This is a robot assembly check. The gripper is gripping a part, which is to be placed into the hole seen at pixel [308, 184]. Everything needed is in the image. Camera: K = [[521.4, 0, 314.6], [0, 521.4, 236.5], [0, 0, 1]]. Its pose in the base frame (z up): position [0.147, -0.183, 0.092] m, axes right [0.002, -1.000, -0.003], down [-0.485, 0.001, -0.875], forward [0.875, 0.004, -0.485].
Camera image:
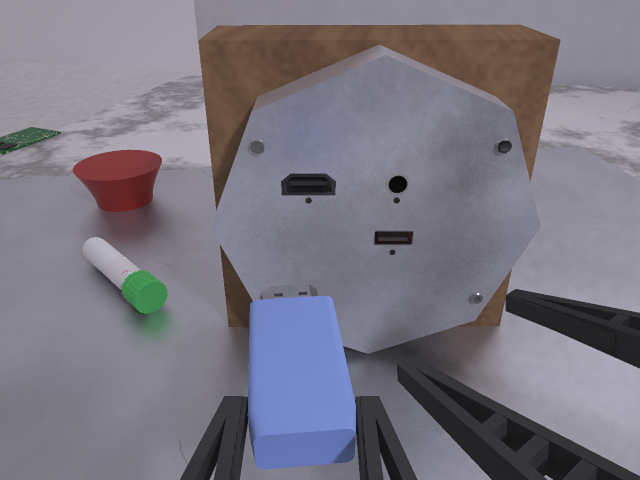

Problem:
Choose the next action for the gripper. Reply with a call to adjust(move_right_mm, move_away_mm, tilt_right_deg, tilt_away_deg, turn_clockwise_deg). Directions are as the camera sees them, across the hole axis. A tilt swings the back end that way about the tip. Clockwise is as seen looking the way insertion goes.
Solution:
adjust(3.5, -13.5, -6, 1, 0)

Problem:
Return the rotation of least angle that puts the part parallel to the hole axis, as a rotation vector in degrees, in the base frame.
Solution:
[0, 0, -6]

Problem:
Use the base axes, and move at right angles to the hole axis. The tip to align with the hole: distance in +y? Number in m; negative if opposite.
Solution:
-0.004

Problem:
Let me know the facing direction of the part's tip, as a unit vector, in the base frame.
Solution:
[1.00, 0.10, 0.00]

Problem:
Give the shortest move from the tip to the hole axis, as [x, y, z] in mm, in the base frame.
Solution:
[0.0, -4.4, 13.3]

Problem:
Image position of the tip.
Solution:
(289, 291)

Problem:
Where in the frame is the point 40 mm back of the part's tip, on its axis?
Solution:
(301, 411)

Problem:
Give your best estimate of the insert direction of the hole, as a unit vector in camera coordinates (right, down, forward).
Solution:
[0.00, -0.48, 0.87]

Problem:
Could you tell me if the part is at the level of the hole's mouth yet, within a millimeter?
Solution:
No

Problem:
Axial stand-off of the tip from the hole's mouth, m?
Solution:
0.039 m

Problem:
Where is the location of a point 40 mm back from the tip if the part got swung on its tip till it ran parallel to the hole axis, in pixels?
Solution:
(280, 412)

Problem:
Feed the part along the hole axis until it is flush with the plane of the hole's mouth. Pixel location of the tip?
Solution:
(295, 222)
